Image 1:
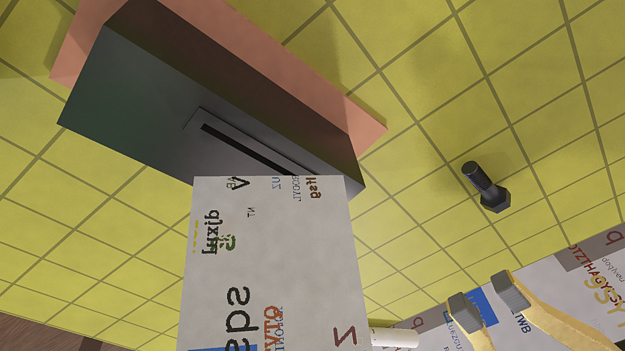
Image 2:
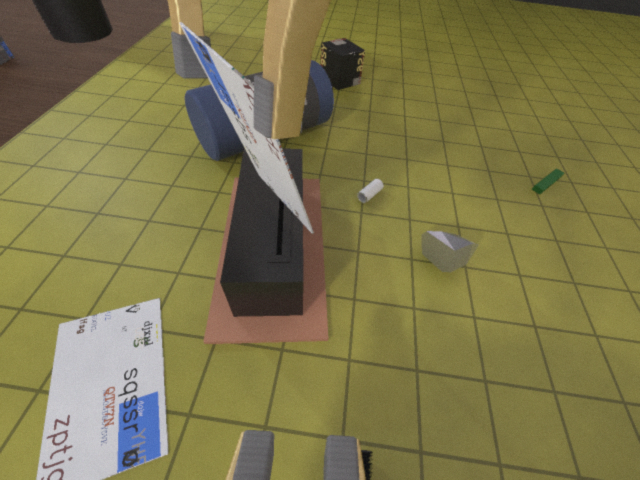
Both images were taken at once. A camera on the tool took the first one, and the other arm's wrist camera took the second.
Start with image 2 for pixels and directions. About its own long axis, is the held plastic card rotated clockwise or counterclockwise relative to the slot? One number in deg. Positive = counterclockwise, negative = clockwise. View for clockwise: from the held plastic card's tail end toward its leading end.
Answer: 35

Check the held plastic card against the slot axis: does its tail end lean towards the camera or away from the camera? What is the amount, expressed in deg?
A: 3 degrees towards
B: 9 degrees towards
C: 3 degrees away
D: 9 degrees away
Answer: B
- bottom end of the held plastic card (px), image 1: (271, 176)
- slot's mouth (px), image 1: (266, 162)
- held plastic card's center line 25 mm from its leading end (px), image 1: (273, 239)
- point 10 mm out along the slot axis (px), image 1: (267, 178)
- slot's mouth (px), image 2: (280, 216)
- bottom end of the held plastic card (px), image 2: (284, 202)
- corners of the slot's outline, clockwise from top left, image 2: (280, 183), (284, 183), (281, 254), (276, 254)
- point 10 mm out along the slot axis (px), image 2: (280, 204)
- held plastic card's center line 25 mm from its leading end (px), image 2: (271, 174)
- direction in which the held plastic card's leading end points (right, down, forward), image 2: [0.14, 0.45, 0.88]
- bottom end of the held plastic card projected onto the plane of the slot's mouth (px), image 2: (285, 215)
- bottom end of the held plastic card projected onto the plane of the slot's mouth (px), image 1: (270, 157)
